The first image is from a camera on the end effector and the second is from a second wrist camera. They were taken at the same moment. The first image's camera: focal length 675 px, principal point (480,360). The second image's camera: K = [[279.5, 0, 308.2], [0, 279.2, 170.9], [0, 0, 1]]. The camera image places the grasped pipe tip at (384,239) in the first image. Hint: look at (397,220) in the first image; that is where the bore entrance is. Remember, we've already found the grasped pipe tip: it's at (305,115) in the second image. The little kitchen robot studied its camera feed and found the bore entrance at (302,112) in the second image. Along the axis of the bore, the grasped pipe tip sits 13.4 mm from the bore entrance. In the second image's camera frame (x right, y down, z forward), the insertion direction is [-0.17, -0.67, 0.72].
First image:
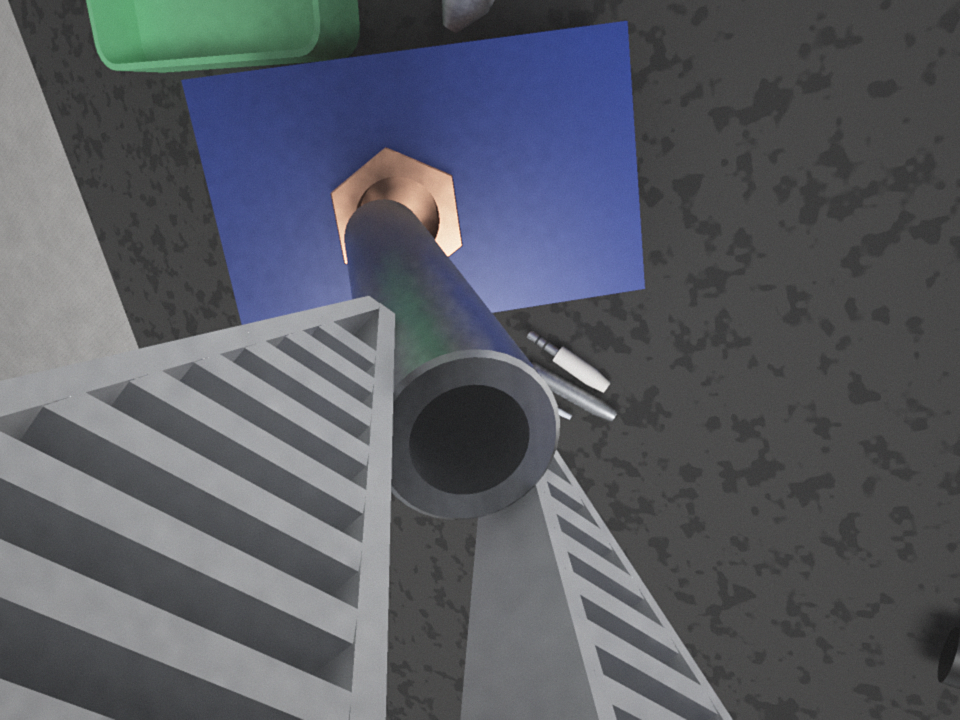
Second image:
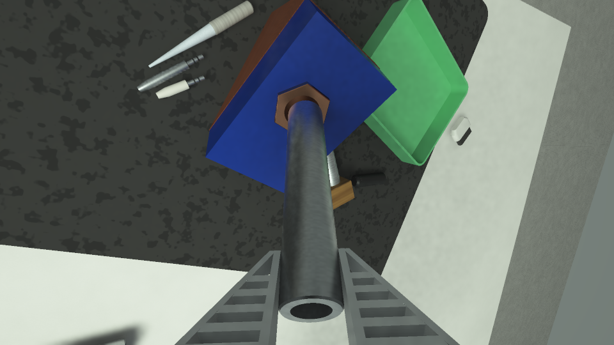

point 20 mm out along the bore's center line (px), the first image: (396,226)
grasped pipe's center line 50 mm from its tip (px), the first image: (405,288)
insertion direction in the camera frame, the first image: [-0.10, -0.28, 0.95]
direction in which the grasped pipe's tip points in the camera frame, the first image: [-0.21, -0.36, 0.91]
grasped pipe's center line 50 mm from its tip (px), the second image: (307,171)
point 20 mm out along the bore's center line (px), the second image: (307,128)
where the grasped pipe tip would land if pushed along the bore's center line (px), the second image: (302,104)
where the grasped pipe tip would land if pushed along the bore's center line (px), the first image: (386,234)

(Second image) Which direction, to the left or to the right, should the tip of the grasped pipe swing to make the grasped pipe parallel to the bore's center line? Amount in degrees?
left, 8°

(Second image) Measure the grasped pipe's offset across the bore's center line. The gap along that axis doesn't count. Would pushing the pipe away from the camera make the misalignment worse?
No

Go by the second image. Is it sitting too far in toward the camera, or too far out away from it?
Too far in toward the camera

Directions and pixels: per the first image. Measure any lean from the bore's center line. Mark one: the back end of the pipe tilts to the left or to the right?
right

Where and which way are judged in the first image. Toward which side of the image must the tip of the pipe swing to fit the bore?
Right

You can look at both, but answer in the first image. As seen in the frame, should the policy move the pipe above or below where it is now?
Above

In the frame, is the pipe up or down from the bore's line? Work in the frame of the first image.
It's down from the line in the frame.

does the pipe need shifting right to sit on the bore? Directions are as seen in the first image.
yes

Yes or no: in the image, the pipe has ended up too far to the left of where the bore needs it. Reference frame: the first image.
Yes
